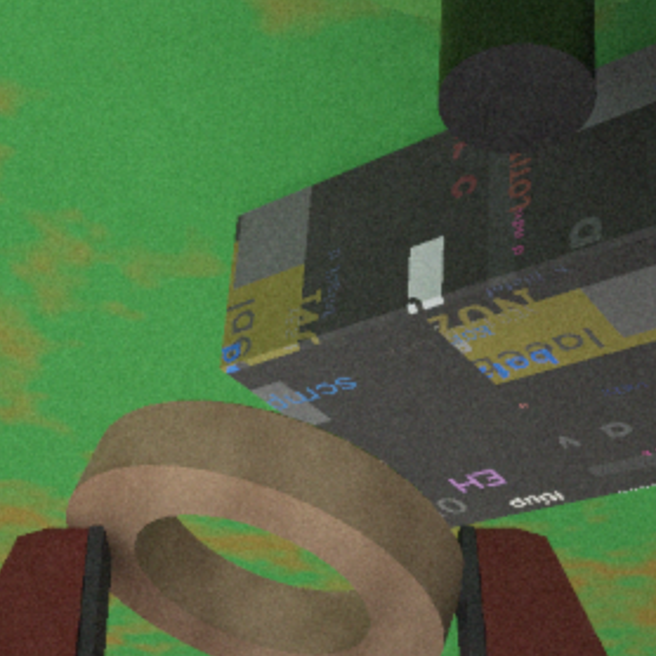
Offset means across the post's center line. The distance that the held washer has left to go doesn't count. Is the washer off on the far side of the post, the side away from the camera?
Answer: Yes
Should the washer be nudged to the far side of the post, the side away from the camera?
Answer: No
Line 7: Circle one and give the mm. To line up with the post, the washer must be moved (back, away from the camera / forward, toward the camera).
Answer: Forward, toward the camera, 2 mm
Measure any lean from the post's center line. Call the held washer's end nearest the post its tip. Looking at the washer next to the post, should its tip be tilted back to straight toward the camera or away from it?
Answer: Its tip should be tilted back toward the camera.
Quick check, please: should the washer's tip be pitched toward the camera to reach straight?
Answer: Yes
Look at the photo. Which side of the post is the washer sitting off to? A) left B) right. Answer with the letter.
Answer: A
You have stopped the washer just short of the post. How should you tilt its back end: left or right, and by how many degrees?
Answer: Right, 14°
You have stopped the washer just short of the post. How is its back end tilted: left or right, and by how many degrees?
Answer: Left, 14°
